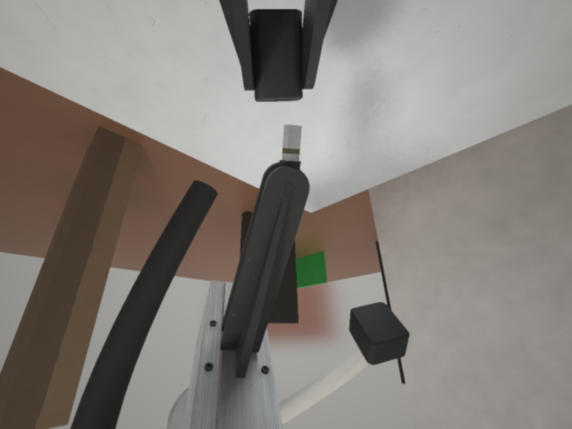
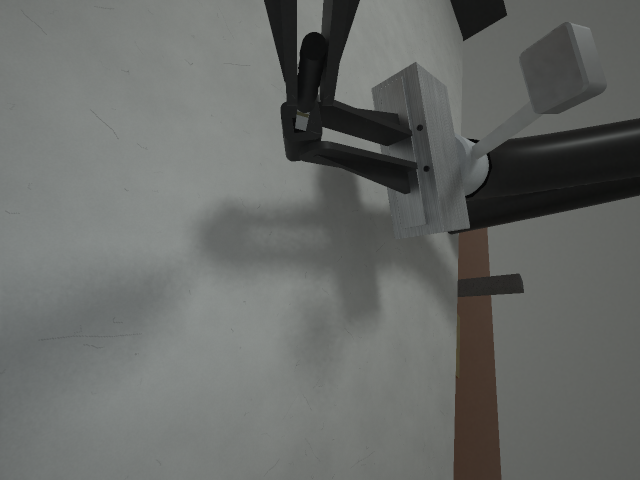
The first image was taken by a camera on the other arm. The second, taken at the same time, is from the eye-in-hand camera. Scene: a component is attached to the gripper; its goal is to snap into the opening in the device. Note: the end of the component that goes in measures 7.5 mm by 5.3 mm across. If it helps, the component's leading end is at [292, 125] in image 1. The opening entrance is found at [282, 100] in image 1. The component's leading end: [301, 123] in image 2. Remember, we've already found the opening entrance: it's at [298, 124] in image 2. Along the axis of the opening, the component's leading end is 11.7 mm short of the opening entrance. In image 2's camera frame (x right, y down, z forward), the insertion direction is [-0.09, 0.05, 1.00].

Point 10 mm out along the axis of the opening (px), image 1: [283, 122]
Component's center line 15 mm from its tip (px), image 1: [290, 156]
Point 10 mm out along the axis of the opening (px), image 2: [299, 115]
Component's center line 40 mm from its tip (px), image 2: [312, 58]
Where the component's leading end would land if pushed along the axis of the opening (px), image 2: [301, 133]
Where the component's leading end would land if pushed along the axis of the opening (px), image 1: [292, 99]

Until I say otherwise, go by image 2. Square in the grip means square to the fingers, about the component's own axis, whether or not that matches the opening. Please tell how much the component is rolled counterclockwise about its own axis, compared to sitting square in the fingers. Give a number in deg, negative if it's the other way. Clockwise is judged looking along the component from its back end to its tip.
-14

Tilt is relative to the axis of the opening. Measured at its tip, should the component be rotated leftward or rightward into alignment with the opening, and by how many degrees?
Rightward, 4°

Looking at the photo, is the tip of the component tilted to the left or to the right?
To the left.

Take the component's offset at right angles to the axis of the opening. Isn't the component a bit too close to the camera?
Yes

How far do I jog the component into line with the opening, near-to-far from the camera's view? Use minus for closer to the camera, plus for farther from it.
+4 mm

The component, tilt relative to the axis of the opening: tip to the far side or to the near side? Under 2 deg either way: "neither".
Near side

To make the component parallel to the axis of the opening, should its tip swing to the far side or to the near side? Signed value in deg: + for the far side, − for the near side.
7

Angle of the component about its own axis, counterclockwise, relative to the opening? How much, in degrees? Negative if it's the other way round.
-21

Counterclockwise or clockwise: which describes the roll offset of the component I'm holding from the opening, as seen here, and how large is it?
Clockwise, 21°.
